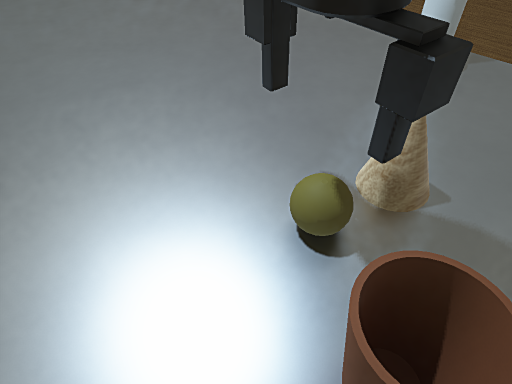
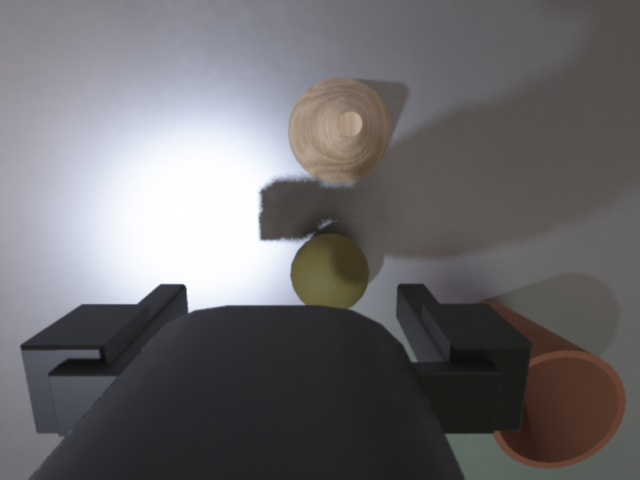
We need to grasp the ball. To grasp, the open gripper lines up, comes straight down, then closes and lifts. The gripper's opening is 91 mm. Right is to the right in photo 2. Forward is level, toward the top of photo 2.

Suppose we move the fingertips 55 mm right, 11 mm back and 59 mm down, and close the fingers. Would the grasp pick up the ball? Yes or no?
No

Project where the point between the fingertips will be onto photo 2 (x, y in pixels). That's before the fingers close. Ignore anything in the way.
[390, 279]
